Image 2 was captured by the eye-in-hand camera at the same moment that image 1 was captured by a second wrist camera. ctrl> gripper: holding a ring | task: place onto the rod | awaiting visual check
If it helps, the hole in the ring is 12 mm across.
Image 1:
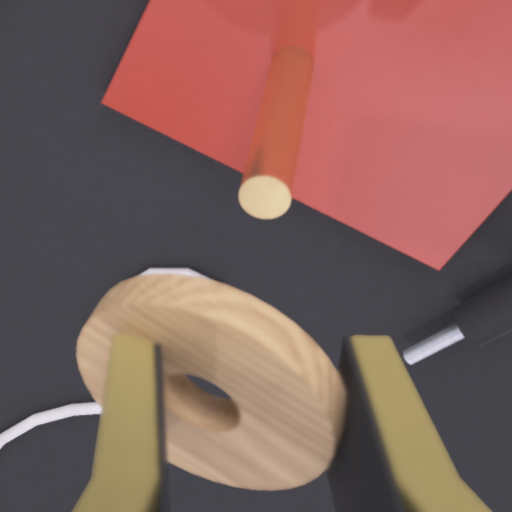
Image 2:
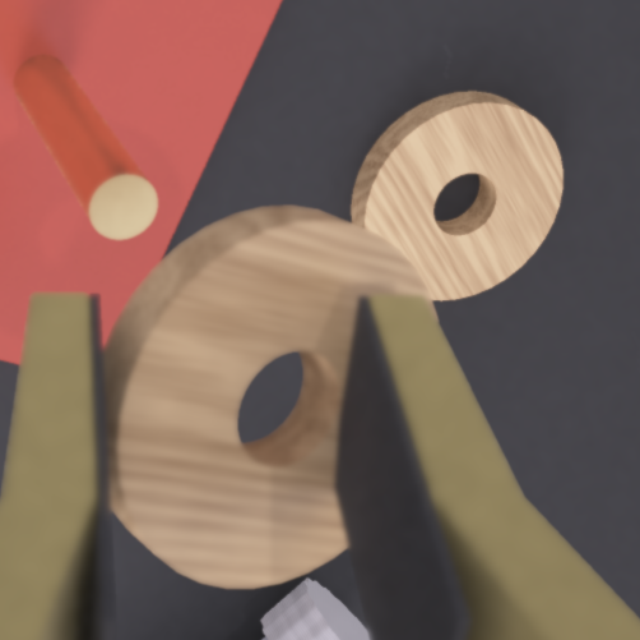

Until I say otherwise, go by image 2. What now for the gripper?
Tilt the ring's tail end 13 deg left and 8 deg down in the image, pivoting on its leading end. Move the ring 2 mm left. Then guide it straight on.
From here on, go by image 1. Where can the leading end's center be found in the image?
[216, 370]
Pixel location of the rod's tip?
[264, 197]
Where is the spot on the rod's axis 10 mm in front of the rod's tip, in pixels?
[257, 232]
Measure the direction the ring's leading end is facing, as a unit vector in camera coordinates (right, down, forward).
[0.42, -0.69, 0.59]
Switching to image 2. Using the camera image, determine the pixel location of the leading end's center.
[254, 387]
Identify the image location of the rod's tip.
[123, 207]
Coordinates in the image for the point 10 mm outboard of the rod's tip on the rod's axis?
[146, 241]
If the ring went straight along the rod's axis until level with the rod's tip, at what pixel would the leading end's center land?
[135, 210]
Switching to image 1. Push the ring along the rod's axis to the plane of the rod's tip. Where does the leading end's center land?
[255, 193]
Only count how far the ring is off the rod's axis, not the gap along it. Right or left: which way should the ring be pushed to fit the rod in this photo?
It should be pushed to the right.
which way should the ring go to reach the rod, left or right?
right
